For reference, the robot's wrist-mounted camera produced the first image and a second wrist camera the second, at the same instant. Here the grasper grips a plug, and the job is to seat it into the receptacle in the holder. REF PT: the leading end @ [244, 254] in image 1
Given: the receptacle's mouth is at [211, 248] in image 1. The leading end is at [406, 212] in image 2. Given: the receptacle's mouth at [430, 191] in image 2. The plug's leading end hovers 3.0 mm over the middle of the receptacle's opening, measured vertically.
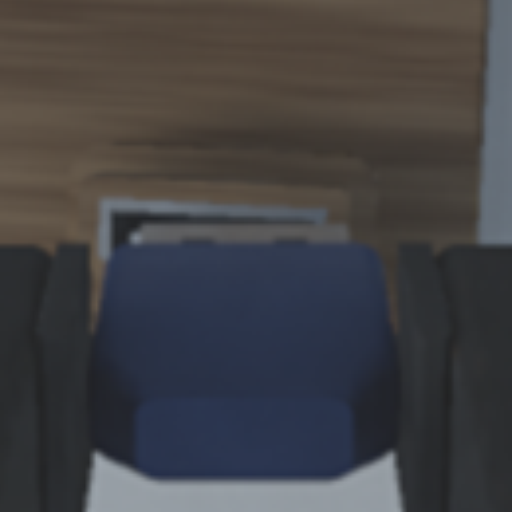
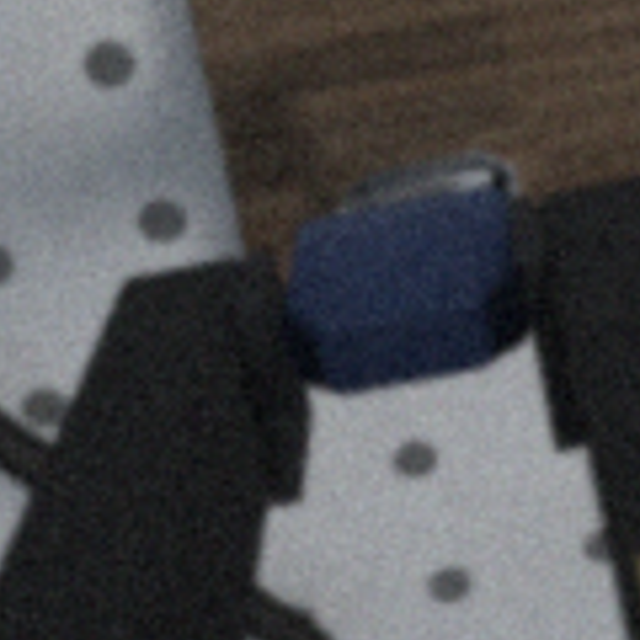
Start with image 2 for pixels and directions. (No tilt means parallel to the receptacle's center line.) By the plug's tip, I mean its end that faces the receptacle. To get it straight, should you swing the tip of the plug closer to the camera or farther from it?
closer
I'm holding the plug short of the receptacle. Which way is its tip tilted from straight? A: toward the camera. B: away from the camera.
B
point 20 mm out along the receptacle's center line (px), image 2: [457, 306]
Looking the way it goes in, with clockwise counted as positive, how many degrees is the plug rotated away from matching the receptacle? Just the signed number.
-2
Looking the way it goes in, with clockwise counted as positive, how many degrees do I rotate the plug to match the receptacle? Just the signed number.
+2
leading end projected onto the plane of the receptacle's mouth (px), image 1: [246, 251]
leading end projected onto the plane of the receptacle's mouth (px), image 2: [403, 195]
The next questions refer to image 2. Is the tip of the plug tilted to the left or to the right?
The tip is tilted to the right.
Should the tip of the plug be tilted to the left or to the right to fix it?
The tip should be tilted to the left.
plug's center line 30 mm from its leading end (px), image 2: [406, 326]
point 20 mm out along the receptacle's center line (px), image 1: [189, 269]
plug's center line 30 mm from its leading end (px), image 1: [244, 406]
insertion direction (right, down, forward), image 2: [-0.10, -0.46, 0.88]
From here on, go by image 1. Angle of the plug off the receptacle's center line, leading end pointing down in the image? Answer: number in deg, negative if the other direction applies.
-13
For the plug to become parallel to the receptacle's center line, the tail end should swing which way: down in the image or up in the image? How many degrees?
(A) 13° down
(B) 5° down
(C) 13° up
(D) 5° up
C
